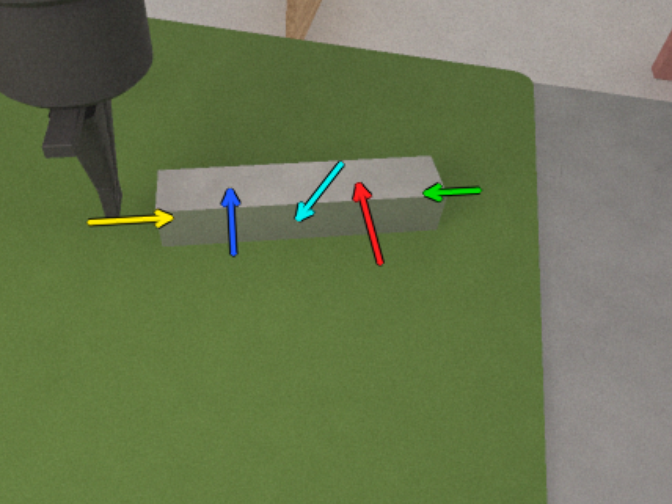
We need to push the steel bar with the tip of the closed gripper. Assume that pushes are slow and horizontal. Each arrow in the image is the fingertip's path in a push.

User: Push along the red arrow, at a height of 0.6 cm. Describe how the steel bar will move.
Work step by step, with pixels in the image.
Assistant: The push goes from [380, 262] to [358, 185].
In the image, it goes mostly up.
The center of mass is at [299, 200]. Projected to the push's height, it's at [298, 209].
The push's line passes right of the center of mass.
Pushing up, right of the center of mass, turns it counterclockwise.
Answer: It slides, and turns counterclockwise by about 30° (seen from above).
